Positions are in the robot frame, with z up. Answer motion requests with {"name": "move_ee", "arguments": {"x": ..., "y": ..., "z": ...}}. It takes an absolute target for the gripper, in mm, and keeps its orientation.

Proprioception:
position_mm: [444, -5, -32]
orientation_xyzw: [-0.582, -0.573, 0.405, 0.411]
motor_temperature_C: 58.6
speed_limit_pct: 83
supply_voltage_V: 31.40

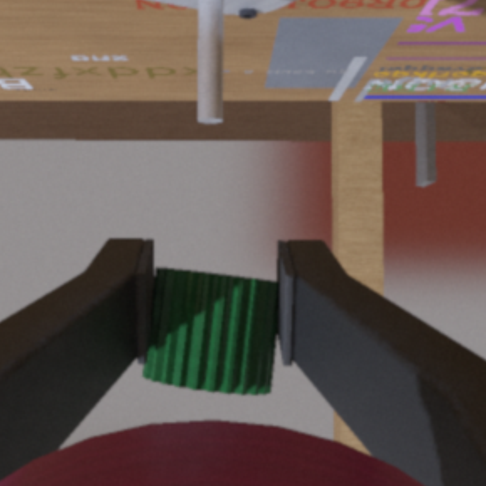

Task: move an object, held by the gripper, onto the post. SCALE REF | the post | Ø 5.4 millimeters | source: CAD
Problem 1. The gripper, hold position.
{"name": "move_ee", "arguments": {"x": 444, "y": -5, "z": -32}}
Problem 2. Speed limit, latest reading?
83%
